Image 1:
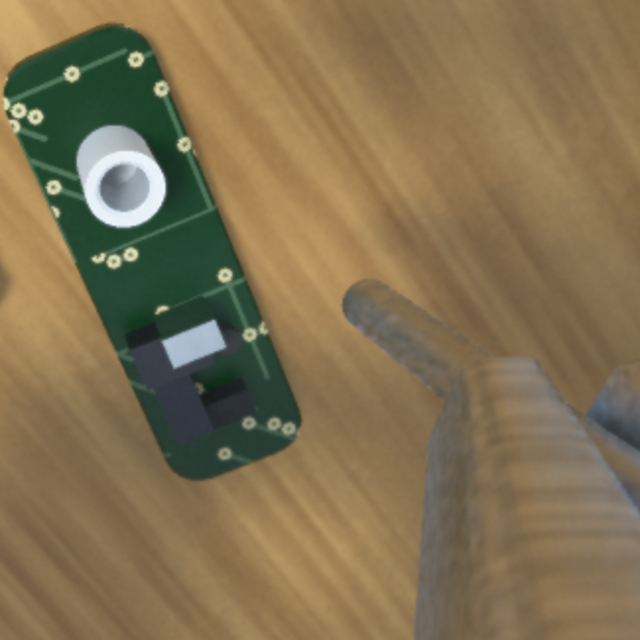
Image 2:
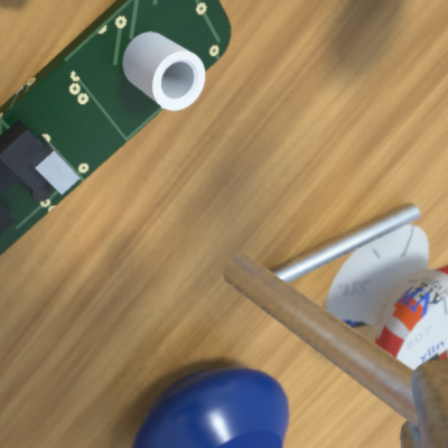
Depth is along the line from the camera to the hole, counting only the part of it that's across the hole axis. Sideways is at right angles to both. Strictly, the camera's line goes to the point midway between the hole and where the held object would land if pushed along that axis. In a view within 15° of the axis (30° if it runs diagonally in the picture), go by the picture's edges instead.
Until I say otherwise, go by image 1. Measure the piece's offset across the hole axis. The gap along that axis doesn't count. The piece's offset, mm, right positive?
22.3 mm

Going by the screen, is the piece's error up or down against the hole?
The error is down on the screen.

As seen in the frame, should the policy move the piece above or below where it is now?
Above

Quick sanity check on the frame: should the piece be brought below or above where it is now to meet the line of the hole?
Above

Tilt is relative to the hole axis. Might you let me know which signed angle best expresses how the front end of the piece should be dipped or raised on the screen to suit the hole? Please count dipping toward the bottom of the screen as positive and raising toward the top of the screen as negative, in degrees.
-8.7°
